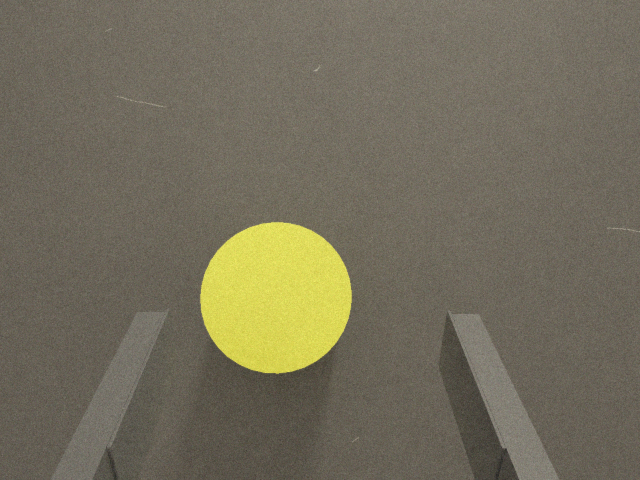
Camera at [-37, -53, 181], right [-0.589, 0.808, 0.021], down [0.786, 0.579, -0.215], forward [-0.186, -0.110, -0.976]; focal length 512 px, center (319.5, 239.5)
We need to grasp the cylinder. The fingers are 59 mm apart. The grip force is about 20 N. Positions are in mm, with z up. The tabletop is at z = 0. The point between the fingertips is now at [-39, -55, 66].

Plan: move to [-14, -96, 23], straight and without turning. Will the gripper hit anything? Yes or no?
Yes

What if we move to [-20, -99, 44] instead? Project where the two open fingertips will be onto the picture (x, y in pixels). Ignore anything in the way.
[20, 298] and [244, 299]

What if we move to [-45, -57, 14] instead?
[221, 324] and [404, 325]

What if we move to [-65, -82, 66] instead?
[154, 178] and [406, 181]

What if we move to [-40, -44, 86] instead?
[197, 370] and [524, 372]
